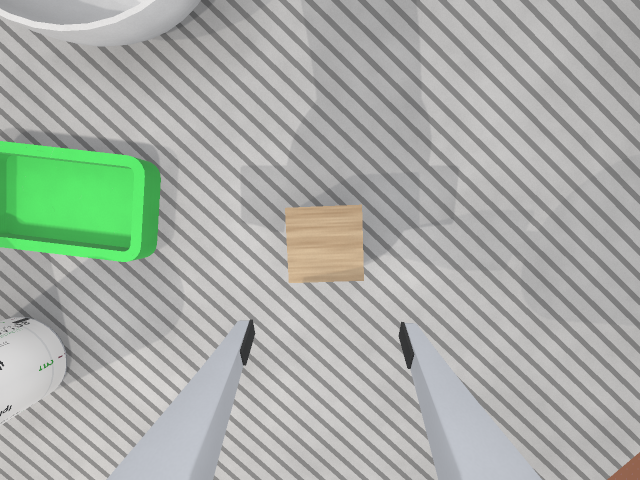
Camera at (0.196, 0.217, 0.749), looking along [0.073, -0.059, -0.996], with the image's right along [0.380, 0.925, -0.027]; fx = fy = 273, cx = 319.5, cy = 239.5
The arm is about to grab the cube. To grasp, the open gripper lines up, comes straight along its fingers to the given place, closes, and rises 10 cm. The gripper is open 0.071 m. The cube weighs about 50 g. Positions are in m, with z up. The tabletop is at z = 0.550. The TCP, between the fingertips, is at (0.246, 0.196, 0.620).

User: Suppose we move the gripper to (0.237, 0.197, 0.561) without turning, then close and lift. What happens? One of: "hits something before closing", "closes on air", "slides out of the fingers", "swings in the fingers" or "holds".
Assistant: closes on air

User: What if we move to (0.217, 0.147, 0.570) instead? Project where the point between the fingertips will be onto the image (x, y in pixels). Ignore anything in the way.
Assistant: (243, 284)

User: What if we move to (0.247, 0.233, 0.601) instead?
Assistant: (390, 290)
